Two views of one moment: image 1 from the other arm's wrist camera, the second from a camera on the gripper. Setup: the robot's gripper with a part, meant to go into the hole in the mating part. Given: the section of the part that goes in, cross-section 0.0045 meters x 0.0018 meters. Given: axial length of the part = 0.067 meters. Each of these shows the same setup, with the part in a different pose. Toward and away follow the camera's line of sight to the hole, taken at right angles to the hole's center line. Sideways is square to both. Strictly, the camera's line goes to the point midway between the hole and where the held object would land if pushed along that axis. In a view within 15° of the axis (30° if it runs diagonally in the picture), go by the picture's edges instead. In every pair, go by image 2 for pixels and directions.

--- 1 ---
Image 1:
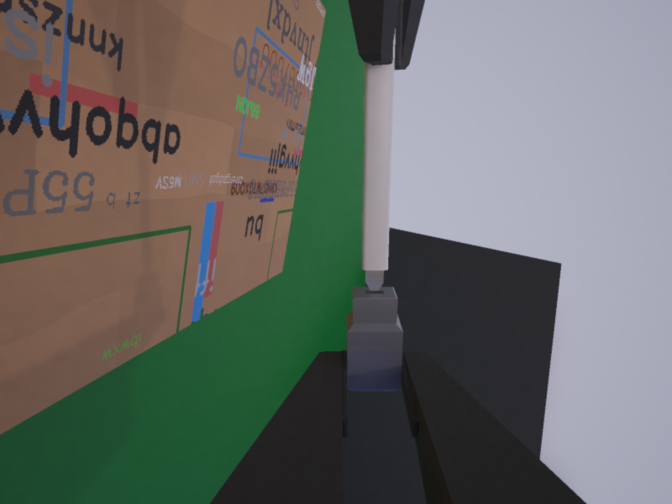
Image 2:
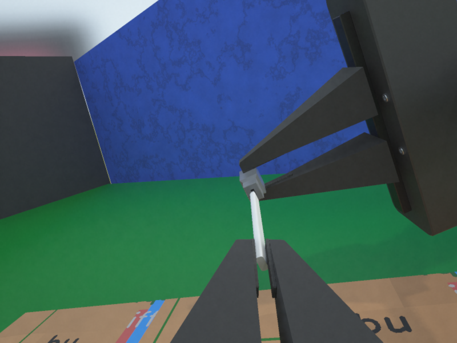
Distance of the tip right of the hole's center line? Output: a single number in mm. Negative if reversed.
0.0
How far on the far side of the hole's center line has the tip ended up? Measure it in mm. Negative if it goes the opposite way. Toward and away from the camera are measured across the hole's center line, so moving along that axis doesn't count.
0.0
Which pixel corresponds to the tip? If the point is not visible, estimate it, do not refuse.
x=253, y=193

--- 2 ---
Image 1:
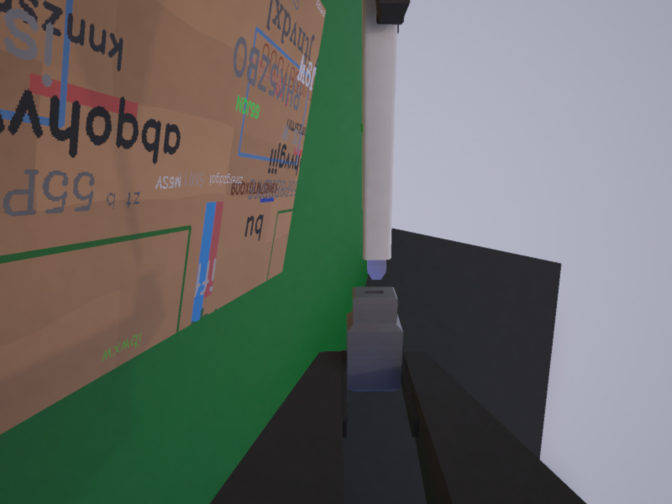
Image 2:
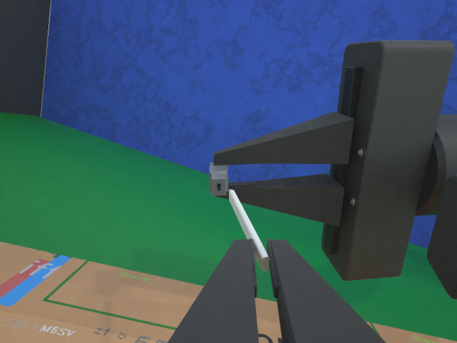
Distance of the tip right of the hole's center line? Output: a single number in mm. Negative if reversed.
+6.1
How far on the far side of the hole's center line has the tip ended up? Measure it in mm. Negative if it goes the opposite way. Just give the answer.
+0.3
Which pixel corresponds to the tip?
x=229, y=191

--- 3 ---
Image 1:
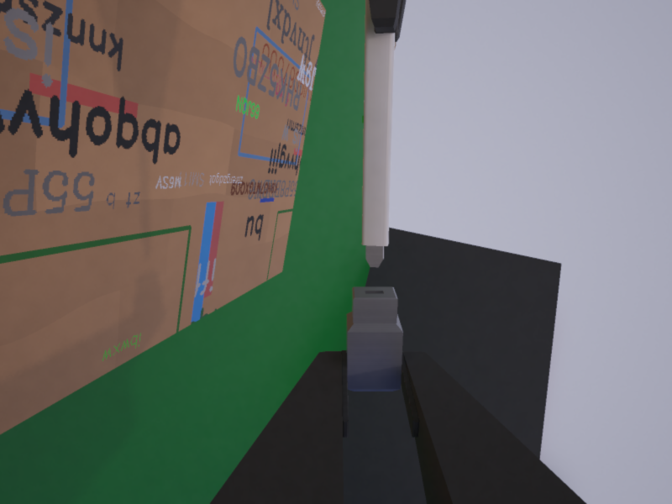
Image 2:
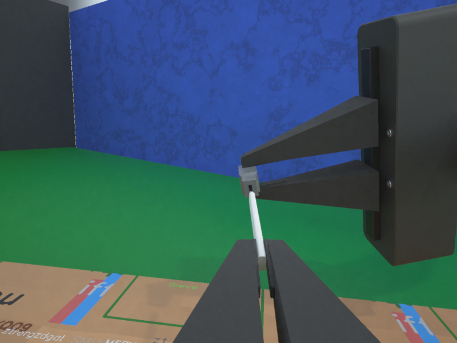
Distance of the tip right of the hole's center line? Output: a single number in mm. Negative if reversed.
-0.1
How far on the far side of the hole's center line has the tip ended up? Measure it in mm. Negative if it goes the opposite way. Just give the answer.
+0.1
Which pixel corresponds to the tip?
x=251, y=193

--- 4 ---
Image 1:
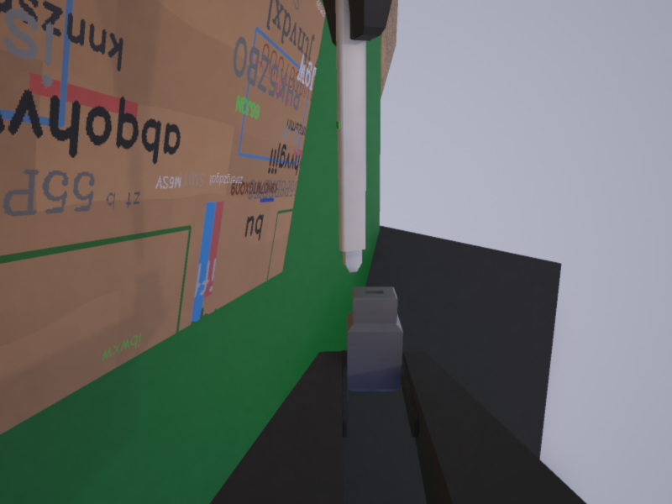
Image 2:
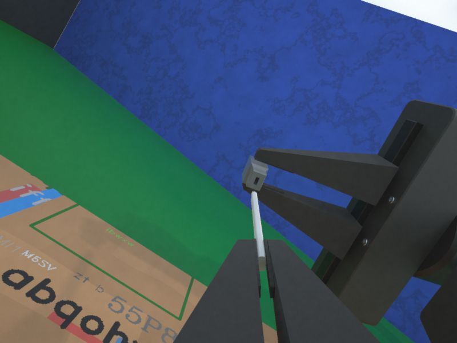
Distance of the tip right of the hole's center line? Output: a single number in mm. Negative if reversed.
-2.9
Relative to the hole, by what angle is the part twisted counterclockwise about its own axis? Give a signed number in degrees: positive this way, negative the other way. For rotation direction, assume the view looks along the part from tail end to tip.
+22
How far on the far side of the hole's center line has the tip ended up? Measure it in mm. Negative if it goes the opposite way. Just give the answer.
+5.0
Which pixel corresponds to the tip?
x=253, y=193

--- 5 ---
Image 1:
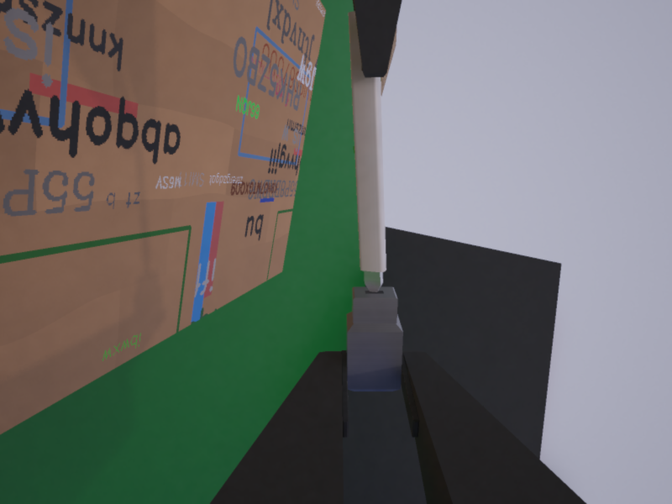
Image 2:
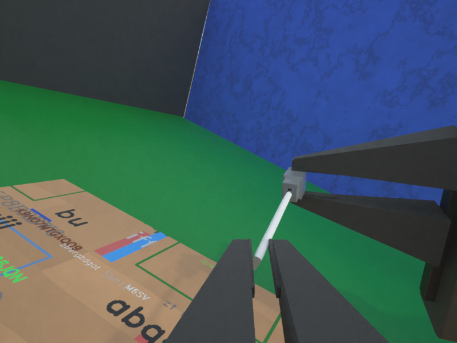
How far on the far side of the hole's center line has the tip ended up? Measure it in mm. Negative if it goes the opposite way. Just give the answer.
+0.1
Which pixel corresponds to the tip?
x=289, y=192
